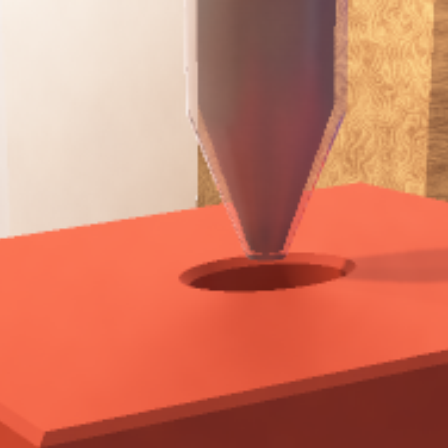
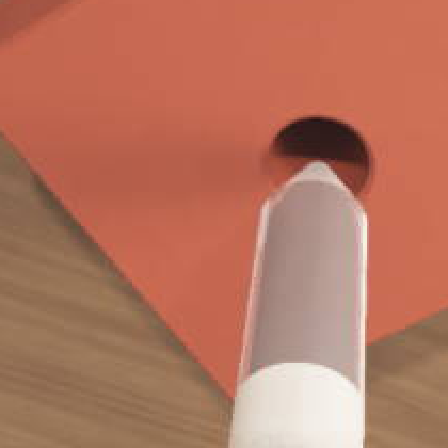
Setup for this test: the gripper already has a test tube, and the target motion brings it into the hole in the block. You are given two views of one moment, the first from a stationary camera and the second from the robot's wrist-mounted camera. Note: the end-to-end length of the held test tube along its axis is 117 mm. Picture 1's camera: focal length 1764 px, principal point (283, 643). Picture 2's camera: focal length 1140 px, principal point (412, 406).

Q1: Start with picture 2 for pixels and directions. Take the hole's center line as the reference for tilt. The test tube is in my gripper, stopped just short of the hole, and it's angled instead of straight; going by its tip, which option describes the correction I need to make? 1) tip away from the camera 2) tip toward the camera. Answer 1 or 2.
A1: 1
